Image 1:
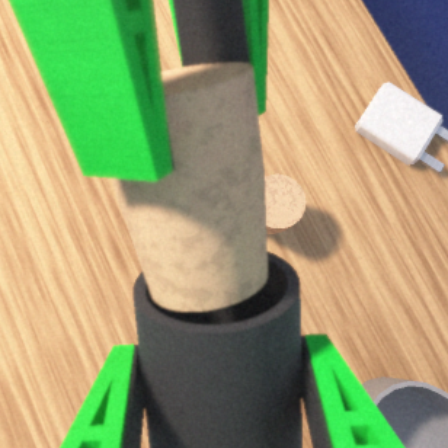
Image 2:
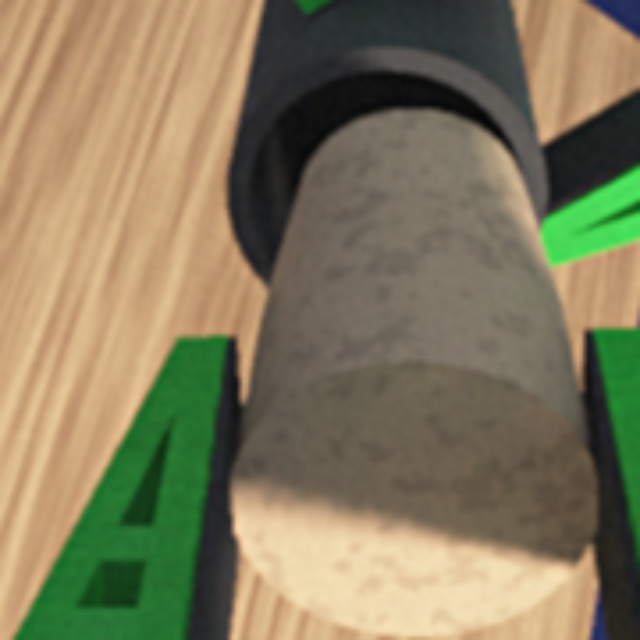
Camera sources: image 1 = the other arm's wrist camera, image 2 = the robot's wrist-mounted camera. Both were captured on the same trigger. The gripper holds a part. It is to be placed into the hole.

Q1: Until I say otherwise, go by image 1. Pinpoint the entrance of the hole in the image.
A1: [216, 283]
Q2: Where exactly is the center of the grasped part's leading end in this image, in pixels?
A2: [209, 280]
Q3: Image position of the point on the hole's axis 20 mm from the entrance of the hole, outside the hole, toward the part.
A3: [211, 199]
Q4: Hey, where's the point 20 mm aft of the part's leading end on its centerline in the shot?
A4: [192, 193]
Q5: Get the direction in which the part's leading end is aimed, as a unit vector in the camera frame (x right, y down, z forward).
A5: [0.17, 0.95, 0.24]
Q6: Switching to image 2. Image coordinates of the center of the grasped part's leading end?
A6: [412, 205]
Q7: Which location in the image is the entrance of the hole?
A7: [385, 196]
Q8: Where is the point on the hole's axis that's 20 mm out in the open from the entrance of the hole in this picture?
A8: [385, 290]
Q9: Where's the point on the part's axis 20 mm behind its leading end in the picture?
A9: [412, 324]
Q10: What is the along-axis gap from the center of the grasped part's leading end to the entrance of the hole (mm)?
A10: 2.2
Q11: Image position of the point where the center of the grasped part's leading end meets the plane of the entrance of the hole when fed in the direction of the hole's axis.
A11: [411, 195]
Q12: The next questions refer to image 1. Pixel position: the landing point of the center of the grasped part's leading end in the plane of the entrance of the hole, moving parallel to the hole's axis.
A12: [209, 289]
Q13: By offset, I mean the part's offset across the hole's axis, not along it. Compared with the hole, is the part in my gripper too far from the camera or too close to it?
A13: It's too close to the camera.
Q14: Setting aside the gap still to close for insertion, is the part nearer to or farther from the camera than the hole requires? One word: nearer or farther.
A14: nearer
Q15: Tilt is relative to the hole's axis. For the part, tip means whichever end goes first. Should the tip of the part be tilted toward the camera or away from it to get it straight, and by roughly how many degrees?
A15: Away from the camera, 5°
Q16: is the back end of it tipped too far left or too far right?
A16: left
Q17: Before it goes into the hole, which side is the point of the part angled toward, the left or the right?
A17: It's angled toward the right.
